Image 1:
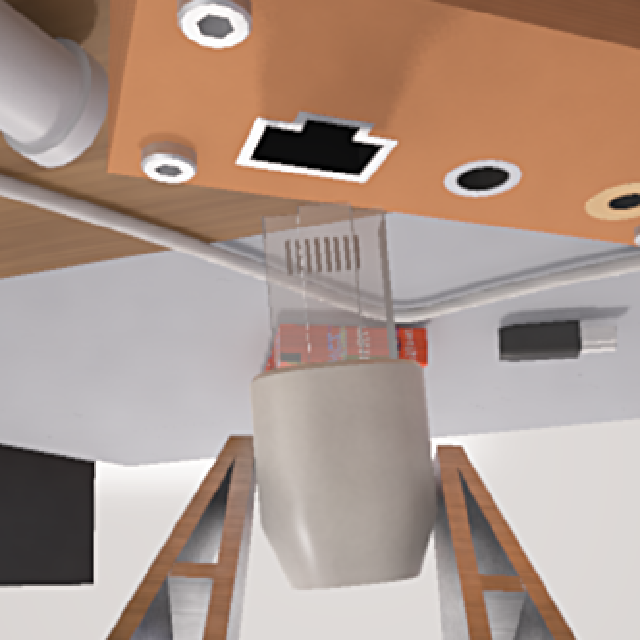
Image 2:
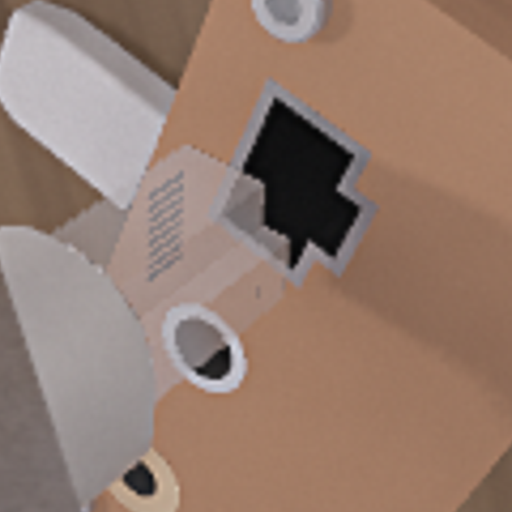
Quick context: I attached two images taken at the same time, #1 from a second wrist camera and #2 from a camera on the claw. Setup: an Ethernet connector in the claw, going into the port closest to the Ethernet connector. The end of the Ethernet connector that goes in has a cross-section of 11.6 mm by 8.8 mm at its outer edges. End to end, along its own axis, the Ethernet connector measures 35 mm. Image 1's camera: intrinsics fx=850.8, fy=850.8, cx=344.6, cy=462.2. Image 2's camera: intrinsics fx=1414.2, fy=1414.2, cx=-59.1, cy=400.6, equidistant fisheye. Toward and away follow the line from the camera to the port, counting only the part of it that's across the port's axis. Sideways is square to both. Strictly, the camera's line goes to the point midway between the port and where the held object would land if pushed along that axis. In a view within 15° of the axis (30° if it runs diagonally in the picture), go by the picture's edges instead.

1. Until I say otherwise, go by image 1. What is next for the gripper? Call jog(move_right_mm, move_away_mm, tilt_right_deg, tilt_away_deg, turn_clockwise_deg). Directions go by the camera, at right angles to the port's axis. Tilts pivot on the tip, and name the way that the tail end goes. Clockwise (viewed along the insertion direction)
jog(-0.5, -0.5, -4, -5, 17)
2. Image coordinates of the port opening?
(315, 152)
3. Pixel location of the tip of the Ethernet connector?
(321, 222)
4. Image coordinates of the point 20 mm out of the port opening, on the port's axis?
(319, 348)
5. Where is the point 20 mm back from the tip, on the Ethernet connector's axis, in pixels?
(340, 424)
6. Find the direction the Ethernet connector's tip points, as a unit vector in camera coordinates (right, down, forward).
[-0.09, -0.99, 0.05]
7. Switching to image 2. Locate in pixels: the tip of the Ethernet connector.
(224, 232)
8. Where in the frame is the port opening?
(285, 185)
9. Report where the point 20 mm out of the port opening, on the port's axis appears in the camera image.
(114, 320)
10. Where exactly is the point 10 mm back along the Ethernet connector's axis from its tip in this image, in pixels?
(125, 304)
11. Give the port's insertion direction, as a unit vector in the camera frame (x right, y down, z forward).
[0.68, -0.51, 0.53]
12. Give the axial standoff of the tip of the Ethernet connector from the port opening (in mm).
7.1
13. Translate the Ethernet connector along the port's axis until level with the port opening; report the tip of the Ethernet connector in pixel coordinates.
(278, 189)
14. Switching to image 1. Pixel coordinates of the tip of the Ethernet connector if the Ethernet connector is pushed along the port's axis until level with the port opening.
(320, 154)
